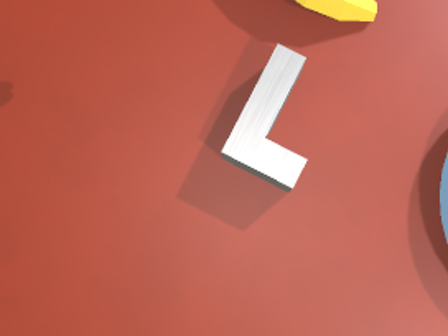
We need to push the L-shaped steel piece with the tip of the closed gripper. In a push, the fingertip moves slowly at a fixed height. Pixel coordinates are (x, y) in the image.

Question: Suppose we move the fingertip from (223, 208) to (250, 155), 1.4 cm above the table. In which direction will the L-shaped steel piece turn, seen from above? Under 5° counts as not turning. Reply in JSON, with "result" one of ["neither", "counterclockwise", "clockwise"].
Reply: {"result": "neither"}
